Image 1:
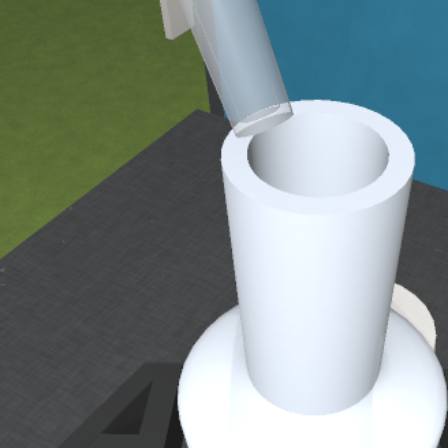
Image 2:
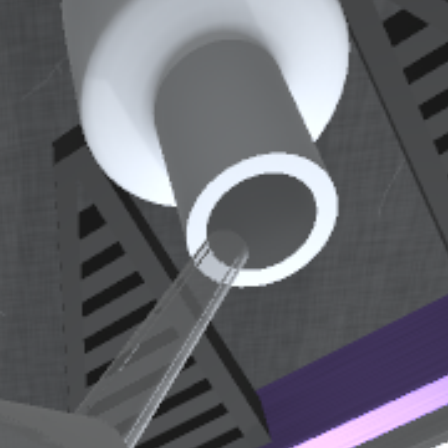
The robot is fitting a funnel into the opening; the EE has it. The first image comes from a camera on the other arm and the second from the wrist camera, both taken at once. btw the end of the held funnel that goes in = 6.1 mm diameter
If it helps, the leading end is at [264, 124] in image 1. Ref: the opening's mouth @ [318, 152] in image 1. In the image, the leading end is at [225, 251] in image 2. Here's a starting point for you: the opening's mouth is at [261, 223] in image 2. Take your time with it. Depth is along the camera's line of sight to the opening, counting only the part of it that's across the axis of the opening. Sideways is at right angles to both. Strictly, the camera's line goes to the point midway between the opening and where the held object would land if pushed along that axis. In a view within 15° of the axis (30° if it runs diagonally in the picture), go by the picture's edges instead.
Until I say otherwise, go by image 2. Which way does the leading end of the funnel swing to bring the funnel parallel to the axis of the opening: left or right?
left
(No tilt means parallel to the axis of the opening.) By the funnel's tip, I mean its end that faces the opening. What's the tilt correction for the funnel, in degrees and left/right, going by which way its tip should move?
23° left
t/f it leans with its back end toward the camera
true
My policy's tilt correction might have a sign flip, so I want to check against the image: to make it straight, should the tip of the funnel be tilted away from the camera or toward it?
The tip should be tilted toward the camera.
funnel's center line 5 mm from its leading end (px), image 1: [239, 58]
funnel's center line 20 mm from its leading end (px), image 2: [162, 343]
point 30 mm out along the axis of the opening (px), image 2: [325, 400]
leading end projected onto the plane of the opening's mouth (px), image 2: [221, 241]
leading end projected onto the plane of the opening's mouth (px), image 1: [265, 147]
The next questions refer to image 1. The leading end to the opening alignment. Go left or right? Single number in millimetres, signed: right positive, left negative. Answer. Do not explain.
4
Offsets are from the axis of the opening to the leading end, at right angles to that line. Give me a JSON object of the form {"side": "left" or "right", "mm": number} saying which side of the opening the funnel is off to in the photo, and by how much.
{"side": "left", "mm": 4}
